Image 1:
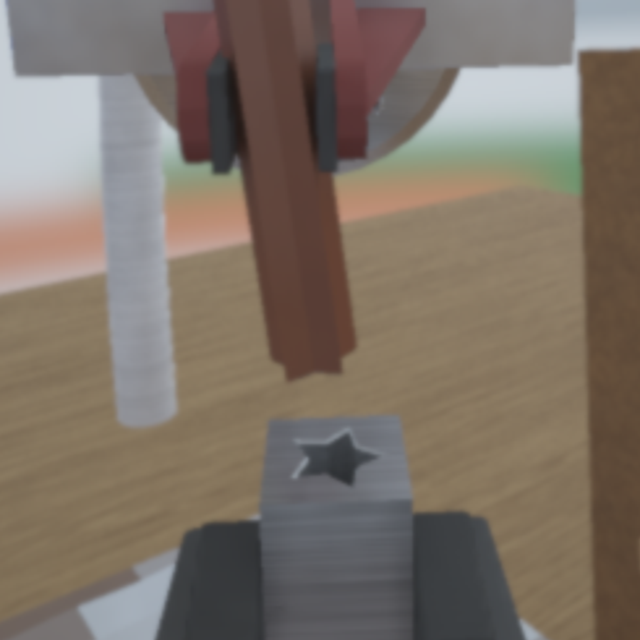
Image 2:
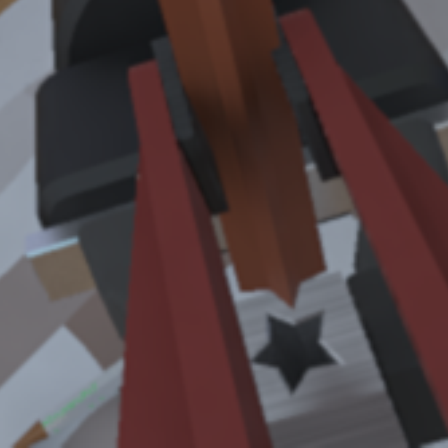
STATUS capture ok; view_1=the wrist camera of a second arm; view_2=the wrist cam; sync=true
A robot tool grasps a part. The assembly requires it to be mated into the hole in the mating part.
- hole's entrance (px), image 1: (335, 456)
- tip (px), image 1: (314, 363)
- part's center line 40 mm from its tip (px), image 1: (268, 56)
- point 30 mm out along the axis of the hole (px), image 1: (330, 245)
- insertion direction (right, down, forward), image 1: [0.01, 0.97, 0.22]
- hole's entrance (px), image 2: (293, 346)
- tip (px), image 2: (279, 271)
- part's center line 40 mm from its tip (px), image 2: (226, 51)
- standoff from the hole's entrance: 14.1 mm
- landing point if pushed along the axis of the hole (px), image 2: (308, 337)
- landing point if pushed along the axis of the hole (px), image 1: (317, 460)
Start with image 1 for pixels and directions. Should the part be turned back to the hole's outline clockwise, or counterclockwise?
clockwise
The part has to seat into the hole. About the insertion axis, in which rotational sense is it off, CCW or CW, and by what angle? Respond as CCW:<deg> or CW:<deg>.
CCW:19.6
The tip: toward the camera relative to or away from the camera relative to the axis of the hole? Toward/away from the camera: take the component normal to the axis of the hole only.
toward
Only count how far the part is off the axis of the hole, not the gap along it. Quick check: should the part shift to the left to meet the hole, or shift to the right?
It should shift to the right.
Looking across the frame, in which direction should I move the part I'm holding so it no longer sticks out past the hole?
To the right.
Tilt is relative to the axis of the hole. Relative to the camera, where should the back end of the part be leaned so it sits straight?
Toward the camera
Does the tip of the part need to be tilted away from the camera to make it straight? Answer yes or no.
yes
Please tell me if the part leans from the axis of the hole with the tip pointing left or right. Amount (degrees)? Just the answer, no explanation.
right, 6.5°
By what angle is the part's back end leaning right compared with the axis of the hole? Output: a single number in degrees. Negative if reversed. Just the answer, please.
-6.5
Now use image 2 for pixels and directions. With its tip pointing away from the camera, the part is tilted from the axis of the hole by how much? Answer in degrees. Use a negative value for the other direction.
3.8
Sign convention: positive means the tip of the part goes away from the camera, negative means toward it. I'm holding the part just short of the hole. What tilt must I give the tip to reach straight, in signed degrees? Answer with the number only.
-3.8
